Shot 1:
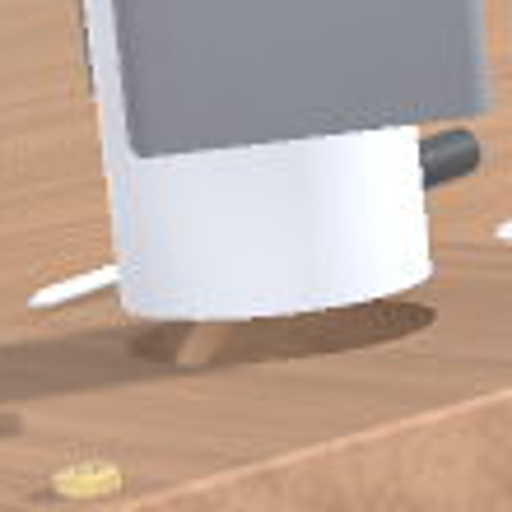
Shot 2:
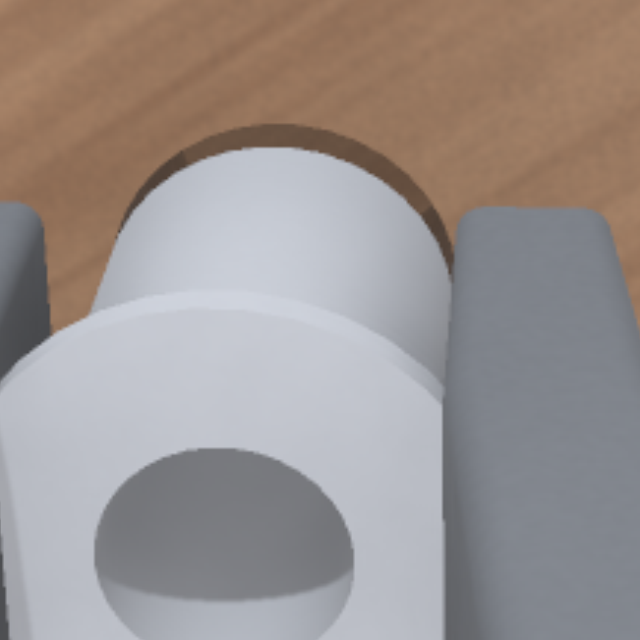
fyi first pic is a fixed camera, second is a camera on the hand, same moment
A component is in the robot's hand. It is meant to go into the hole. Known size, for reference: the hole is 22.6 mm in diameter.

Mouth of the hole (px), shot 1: [281, 330]
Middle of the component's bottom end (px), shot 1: [275, 287]
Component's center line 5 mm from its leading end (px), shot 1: [268, 217]
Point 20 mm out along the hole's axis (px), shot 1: [250, 50]
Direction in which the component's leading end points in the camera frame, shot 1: [0.11, 0.94, 0.31]
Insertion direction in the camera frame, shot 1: [0.10, 0.94, 0.31]
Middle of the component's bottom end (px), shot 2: [279, 306]
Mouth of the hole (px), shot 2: [284, 282]
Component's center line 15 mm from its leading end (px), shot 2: [252, 428]
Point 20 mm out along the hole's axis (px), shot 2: [249, 444]
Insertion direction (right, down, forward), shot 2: [0.03, -0.37, 0.93]
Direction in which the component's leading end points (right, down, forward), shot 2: [0.03, -0.37, 0.93]
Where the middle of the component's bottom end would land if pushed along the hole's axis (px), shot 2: [284, 283]
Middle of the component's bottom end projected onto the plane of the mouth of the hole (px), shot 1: [280, 330]

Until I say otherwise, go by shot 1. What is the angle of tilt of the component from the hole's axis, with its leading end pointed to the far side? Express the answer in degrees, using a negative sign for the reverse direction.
0

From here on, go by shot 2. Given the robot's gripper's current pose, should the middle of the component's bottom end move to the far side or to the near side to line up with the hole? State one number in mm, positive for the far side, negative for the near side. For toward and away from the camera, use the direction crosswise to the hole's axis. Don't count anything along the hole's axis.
-0.1
